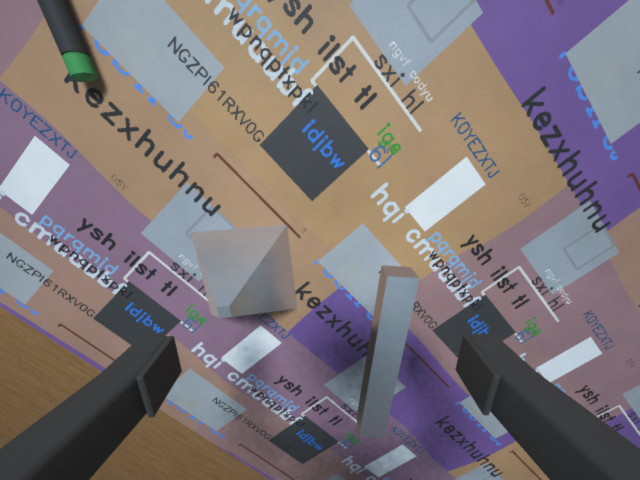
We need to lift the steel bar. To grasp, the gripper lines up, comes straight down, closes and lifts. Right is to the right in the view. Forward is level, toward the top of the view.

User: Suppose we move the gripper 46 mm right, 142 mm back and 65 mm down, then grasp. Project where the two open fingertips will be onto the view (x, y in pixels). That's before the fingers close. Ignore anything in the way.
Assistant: (318, 440) and (442, 439)

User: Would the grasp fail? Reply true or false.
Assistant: true
